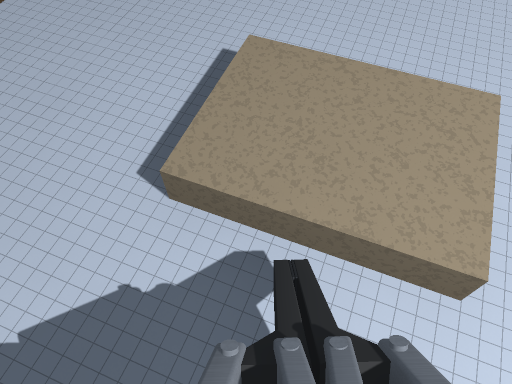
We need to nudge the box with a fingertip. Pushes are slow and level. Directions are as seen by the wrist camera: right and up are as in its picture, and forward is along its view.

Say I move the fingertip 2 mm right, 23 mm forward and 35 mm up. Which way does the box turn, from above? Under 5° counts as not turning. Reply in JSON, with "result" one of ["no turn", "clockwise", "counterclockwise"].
{"result": "clockwise"}

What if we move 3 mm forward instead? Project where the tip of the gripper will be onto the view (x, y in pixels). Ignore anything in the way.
[289, 273]
